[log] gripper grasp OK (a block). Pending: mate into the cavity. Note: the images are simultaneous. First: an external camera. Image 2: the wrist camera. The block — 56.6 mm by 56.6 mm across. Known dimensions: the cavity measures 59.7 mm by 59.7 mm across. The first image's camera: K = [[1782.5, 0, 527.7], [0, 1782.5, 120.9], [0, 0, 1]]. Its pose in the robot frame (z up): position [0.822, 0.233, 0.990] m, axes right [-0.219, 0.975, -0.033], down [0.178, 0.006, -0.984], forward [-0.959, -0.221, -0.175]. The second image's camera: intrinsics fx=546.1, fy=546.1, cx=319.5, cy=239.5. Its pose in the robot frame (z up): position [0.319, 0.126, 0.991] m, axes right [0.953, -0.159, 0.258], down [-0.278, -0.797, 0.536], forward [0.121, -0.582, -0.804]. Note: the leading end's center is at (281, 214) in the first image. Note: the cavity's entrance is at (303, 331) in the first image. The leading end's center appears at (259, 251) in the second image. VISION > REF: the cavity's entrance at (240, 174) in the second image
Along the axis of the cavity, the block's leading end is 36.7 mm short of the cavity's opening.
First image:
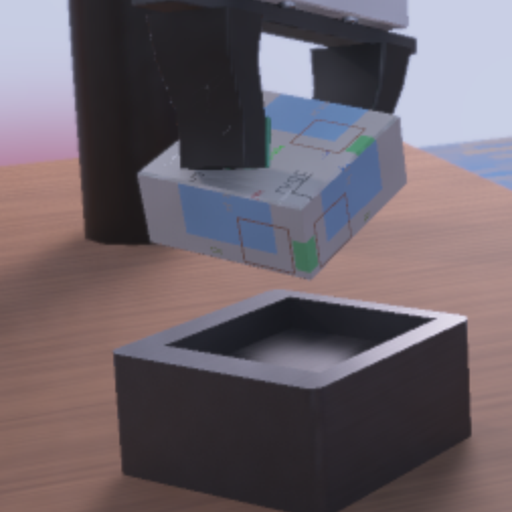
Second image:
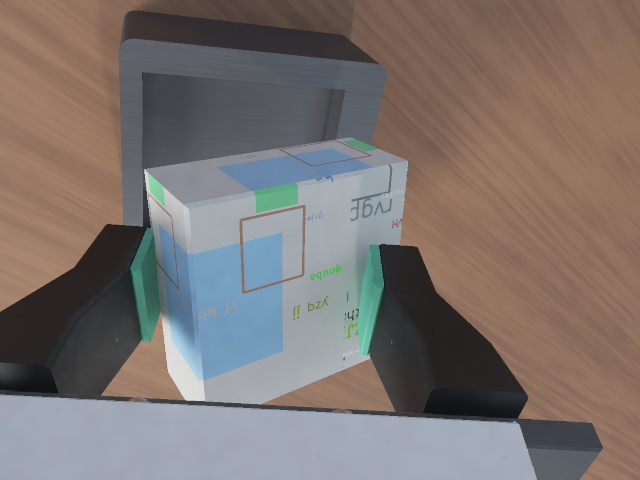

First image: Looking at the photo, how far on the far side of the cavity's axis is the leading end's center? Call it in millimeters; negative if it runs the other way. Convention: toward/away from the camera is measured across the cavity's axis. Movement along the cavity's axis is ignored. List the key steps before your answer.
The first image: leading end at (281, 214), cavity at (303, 331)
The second image: leading end at (259, 251), cavity at (240, 174)
Let g be the gap along the axis, d the offset away from the first image's camera, and s the offset to the right in the first image
s ≈ -4.4 mm
In the first image it looks 36.1 mm out along the axis: 0.96 g + 0.28 d = 36.1
In the second image it looks -1.8 mm across the axis (right is positive): -0.95 d - 0.32 s = -1.8
Solving: g = 36.6 mm, d = 3.4 mm
Final answer: 3.4
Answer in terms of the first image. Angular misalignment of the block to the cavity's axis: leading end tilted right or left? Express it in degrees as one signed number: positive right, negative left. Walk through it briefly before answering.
Leading end at (281, 214)
20 mm back along its center line: (273, 157)
If it were straight, that would be at (277, 149)
The difference has a component of 5.1 px left
At about 3.35 px/mm, that's 5.1 / 3.35 = 1.5 mm
Its tail end leans asin(1.5 / 20) = 4° that way, so its leading end points right
Final answer: 4
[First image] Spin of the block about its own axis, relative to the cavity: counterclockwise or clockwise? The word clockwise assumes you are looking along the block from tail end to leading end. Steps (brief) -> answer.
Across its leading end, its midline runs from (207, 197) to (359, 231)
Matched to the cavity, that would run from (212, 193) to (354, 235)
So it's rolled about 5° counterclockwise
Final answer: Counterclockwise
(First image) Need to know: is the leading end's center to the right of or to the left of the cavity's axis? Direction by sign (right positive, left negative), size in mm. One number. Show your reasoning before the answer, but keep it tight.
Leading end at (281, 214), cavity at (303, 331)
Gap along the axis ≈ 36.7 mm
Pushed straight in, it lands at (288, 329)
Its miss has a component of 14.5 px left
Scale that way ≈ 3.27 px/mm
Offset = 14.5 / 3.27 = 4.4 mm
Final answer: -4.4
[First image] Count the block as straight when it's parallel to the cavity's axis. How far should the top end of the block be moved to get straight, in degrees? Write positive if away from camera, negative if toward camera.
+19°
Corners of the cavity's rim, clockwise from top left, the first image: (163, 345), (289, 296), (438, 318), (319, 372)
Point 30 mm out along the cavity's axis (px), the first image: (297, 236)
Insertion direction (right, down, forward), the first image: [0.03, 0.98, 0.18]
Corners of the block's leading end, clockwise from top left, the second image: (147, 171), (346, 139), (337, 308), (169, 366)
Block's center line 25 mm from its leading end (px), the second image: (308, 293)
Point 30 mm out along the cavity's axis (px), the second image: (256, 221)
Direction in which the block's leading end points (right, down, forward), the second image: [-0.55, -0.38, 0.74]
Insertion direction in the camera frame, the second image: [-0.26, -0.54, 0.80]
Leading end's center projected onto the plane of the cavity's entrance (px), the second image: (240, 189)
